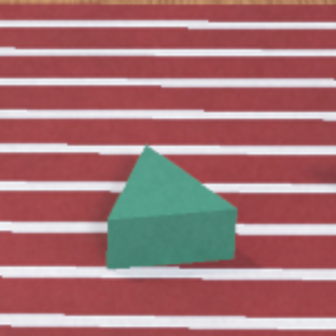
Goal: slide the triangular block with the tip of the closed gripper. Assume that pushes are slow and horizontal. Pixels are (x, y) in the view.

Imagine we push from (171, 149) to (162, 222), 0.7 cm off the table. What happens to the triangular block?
It slides, and turns counterclockwise by about 30° (seen from above).
